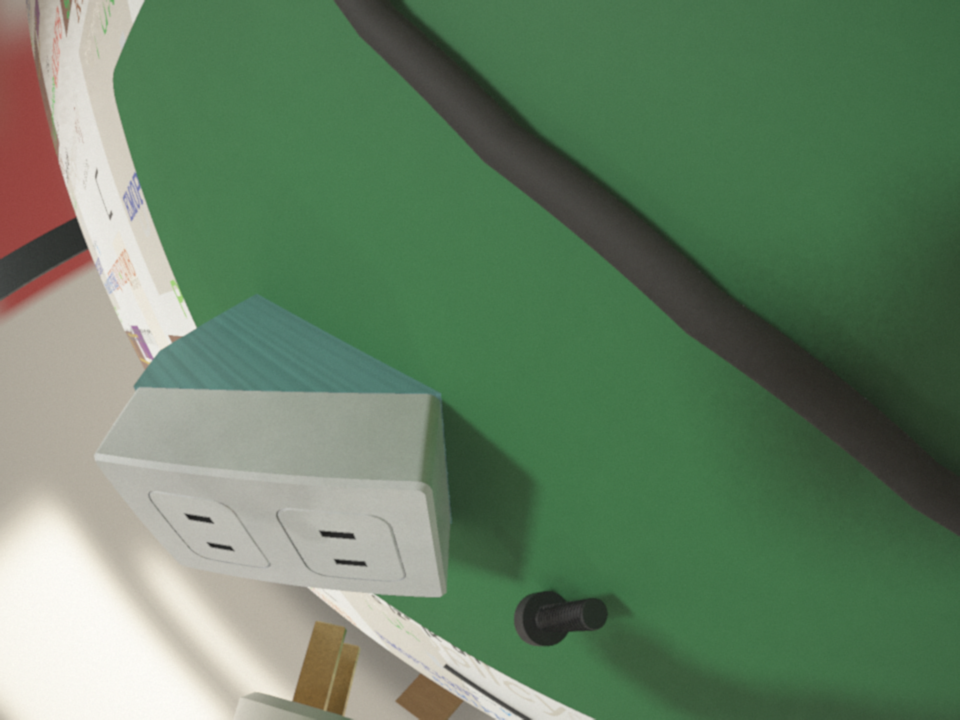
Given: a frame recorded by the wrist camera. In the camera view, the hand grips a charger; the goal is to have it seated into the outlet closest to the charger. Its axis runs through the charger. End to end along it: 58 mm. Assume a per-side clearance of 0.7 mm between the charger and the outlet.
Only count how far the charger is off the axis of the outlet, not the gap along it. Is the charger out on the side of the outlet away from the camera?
Yes
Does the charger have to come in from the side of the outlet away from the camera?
Yes
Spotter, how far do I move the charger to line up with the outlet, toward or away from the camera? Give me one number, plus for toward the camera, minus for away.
+4.2 mm
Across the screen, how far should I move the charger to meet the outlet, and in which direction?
2.2 mm to the left
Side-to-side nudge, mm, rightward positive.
-2.2 mm
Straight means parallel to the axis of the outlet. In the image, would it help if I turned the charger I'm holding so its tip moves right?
No
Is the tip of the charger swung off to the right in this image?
Yes.
